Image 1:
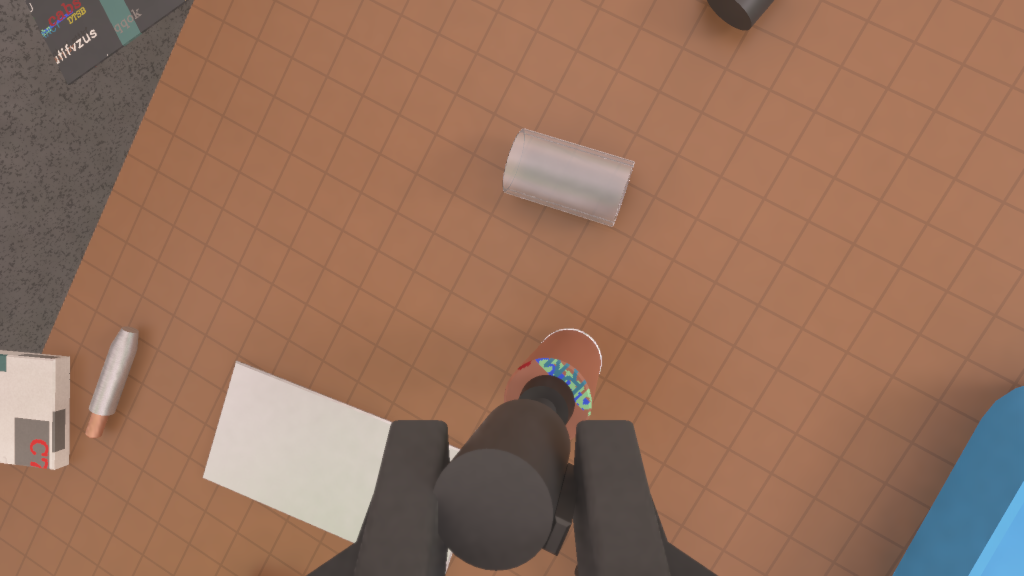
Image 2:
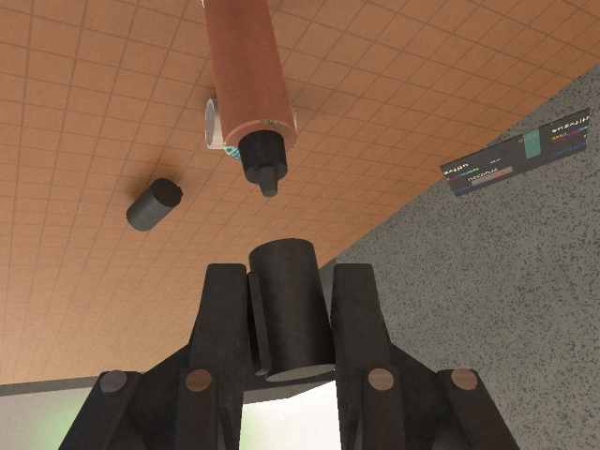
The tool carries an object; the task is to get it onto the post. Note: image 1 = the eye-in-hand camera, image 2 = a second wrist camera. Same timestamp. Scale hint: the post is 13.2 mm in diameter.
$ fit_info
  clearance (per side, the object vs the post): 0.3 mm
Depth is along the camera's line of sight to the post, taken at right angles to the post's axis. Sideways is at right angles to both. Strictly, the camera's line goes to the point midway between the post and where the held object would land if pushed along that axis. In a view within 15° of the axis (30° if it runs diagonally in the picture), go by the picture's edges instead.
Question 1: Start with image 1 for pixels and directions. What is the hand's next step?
It's lined up and straight, so slide it straight on.
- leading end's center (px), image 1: (524, 444)
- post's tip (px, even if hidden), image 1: (537, 420)
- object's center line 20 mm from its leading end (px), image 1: (505, 482)
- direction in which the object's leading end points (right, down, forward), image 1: [0.17, -0.05, 0.98]
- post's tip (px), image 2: (270, 193)
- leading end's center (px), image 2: (281, 251)
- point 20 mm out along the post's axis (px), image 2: (282, 261)
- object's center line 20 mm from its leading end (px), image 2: (294, 328)
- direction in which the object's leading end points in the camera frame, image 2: [-0.18, -0.89, 0.41]
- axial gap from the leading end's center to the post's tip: 17.2 mm
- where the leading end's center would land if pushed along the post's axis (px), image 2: (270, 193)
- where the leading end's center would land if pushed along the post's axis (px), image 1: (537, 419)
